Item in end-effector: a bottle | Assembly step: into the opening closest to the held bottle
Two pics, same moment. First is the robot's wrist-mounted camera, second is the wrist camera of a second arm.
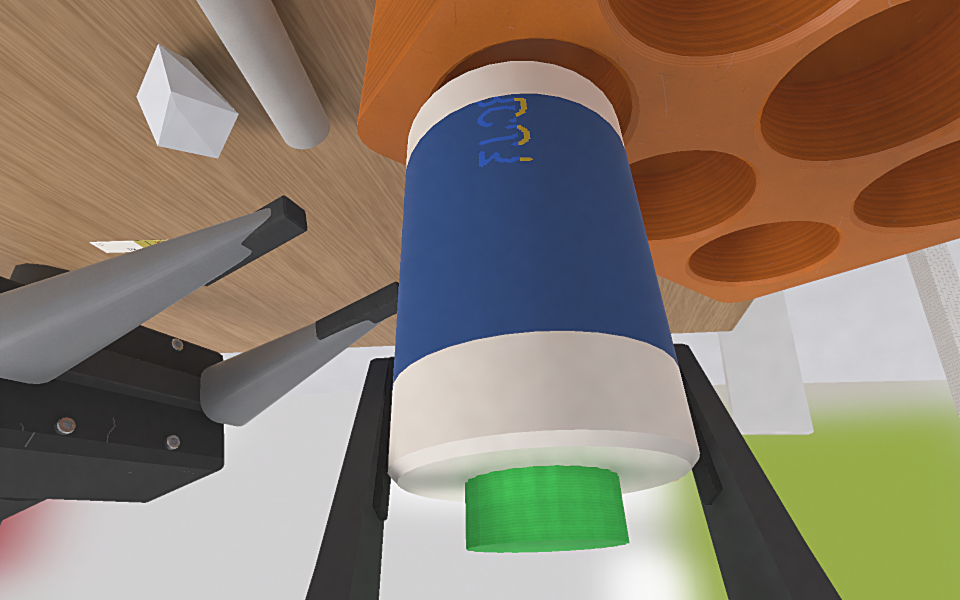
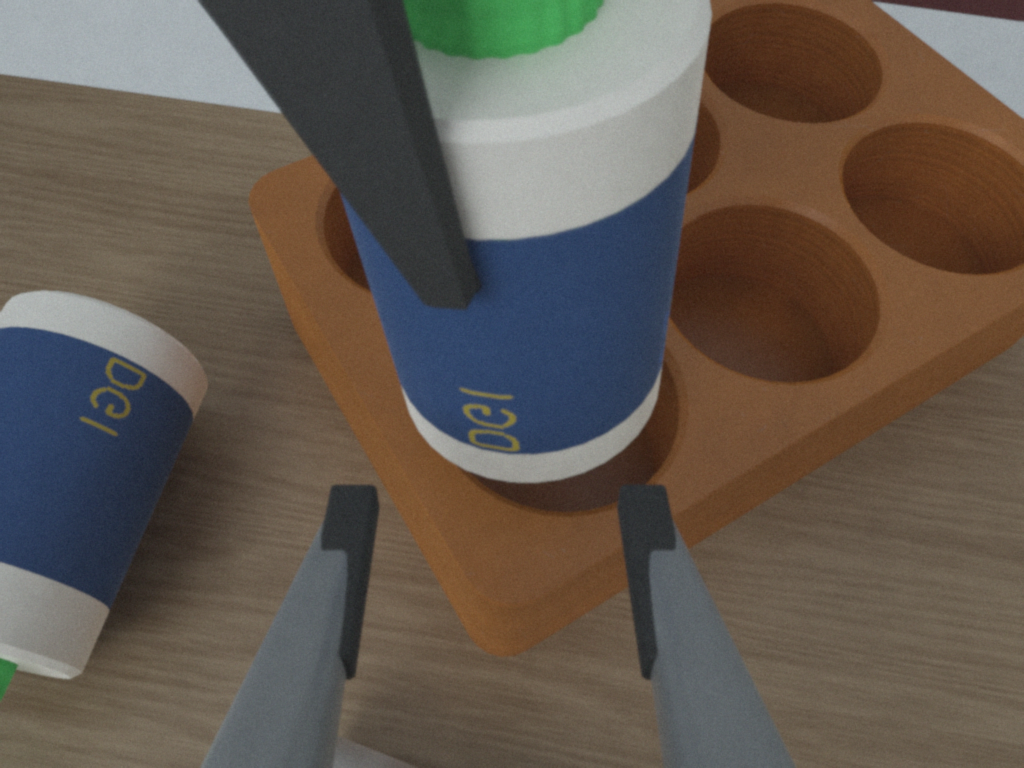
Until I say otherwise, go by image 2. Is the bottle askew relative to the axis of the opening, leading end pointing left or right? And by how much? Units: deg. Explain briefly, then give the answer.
Leading end at [530, 375]
50 mm back along its center line: [518, 223]
If it were straight, that would be at [545, 243]
The difference has a component of 30.6 px left
At about 5.17 px/mm, that's 30.6 / 5.17 = 5.9 mm
Its tail end leans asin(5.9 / 50) = 7° that way, so its leading end points right
=> right, 7°
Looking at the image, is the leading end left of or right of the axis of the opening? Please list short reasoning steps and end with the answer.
Leading end at [530, 375], opening at [560, 395]
Gap along the axis ≈ 15.1 mm
Pushed straight in, it lands at [527, 404]
Its miss has a component of 31.1 px left
Scale that way ≈ 3.79 px/mm
Offset = 31.1 / 3.79 = 8.2 mm
=> left
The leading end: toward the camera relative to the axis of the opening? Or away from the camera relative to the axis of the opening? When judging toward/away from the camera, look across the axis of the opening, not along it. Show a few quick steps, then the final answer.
Image 2: leading end at [530, 375], opening at [560, 395]
Image 1: leading end at [512, 151], opening at [529, 128]
Let g be the gap along the axis, d the offset away from image 2's camera, and s the offset to the right in image 2
s ≈ -8.2 mm
In image 2 it looks 3.5 mm out along the axis: 0.49 g + 0.87 d + 0.03 s = 3.5
In image 1 it looks 6.4 mm out along the axis: 0.75 g - 0.1 d + 0.65 s = 6.4
Solving: g = 15.1 mm, d = -4.2 mm
=> toward
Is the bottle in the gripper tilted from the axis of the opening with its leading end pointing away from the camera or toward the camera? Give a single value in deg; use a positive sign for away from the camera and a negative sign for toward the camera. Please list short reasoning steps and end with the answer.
If it were straight, the bottle would be seen about 31° from end-on
It's seen about 37° from end-on
Its tail end leans 37 - 31 = 6° away from the camera, so its leading end points toward the camera
=> -6
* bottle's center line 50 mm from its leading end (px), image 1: [524, 295]
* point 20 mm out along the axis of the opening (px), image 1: [530, 179]
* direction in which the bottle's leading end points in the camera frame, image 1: [-0.03, -0.86, 0.50]
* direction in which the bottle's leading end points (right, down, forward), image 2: [0.08, 0.58, 0.81]
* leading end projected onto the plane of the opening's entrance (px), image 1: [512, 112]
